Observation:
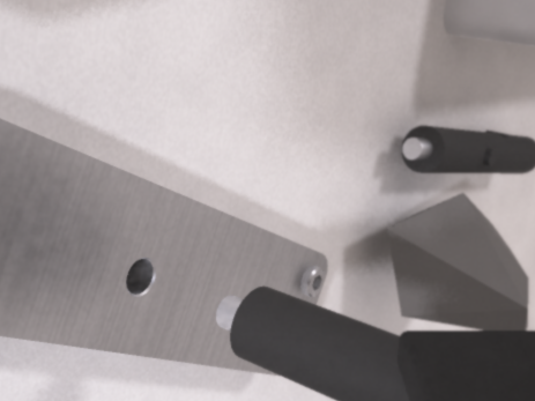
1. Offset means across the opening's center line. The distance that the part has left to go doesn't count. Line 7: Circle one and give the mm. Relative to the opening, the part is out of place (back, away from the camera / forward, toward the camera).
Back, away from the camera, 3.4 mm
